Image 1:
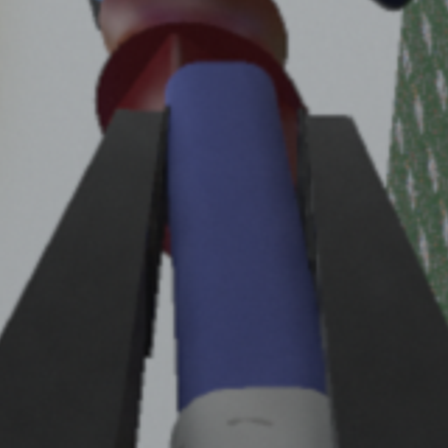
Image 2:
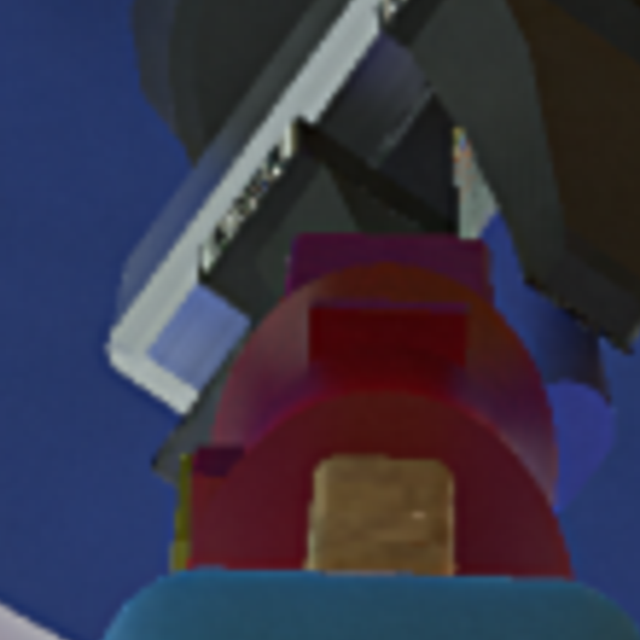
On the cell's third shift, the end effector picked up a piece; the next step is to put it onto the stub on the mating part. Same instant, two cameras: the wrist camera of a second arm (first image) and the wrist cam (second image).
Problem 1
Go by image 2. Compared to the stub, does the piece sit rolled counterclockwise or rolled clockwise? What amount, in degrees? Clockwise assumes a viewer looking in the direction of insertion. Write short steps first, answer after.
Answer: Across its leading end, its midline runs from (288, 355) to (486, 361)
Matched to the stub, that would run from (306, 302) to (467, 414)
So it's rolled about 34° counterclockwise
Answer: Counterclockwise, 34°
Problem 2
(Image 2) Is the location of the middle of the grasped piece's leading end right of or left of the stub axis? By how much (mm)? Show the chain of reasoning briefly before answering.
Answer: Leading end at (387, 358), stub at (547, 452)
Gap along the axis ≈ 1.7 mm
Pushed straight on, it lands at (387, 351)
Its miss has a component of 155.3 px left
Scale that way ≈ 14.01 px/mm
Offset = 155.3 / 14.01 = 11.1 mm
Answer: Left, 11.1 mm
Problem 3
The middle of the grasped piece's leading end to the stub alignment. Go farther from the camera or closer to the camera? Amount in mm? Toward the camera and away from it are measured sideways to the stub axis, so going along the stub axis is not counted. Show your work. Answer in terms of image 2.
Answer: Leading end at (387, 358), stub at (547, 452)
Gap along the axis ≈ 1.7 mm
Pushed straight on, it lands at (387, 351)
Its miss has a component of 108.2 px closer to the camera
Scale that way ≈ 13.45 px/mm
Offset = 108.2 / 13.45 = 8.0 mm
Answer: Farther, 8.0 mm
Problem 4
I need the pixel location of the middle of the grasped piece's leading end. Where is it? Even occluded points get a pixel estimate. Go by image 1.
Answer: (210, 210)
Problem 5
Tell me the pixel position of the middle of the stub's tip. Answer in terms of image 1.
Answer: (219, 95)
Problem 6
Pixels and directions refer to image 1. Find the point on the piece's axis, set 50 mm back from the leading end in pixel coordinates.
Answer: (194, 27)
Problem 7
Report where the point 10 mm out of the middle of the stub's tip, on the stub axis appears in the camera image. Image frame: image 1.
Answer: (215, 56)
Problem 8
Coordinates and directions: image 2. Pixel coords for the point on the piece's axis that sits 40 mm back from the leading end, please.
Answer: (380, 569)
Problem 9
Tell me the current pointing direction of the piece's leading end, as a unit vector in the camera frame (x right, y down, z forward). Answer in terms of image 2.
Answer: [0.00, -0.17, 0.99]
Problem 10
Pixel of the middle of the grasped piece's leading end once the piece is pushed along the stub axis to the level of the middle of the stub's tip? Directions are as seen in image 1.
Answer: (211, 218)
